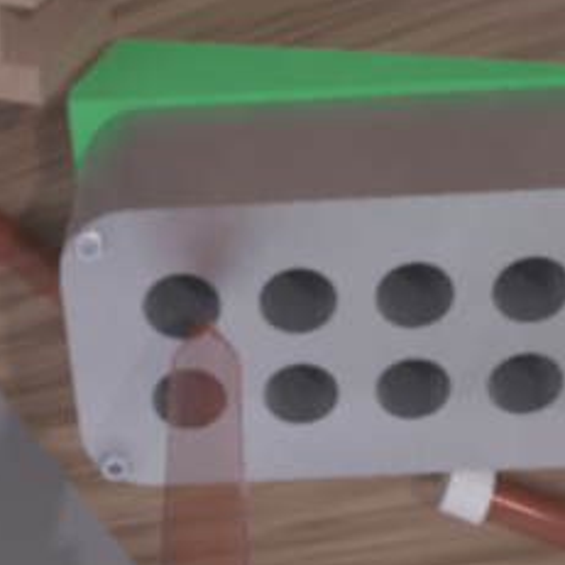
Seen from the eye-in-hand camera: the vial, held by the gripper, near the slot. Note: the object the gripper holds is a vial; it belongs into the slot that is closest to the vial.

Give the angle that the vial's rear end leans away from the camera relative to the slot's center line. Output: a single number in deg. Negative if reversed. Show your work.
If it were straight, the vial would be seen about 37° from end-on
It's seen about 37° from end-on
Its rear end leans 37 - 37 = 0°
So: 0
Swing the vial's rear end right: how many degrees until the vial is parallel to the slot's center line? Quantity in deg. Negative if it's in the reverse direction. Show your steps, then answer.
Tip at [206, 326]
30 mm back along its center line: [204, 467]
If it were straight, that would be at [205, 466]
The difference has a component of 0.4 px left
At about 7.47 px/mm, that's 0.4 / 7.47 = 0.1 mm
Its rear end leans asin(0.1 / 30) = 0° that way
So: 0
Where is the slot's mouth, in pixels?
[182, 306]
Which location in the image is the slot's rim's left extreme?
[142, 306]
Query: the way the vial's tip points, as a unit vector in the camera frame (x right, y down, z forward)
[0.00, -0.38, 0.93]
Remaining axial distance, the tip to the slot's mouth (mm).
5.0 mm
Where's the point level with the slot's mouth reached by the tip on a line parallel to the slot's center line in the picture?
[206, 307]
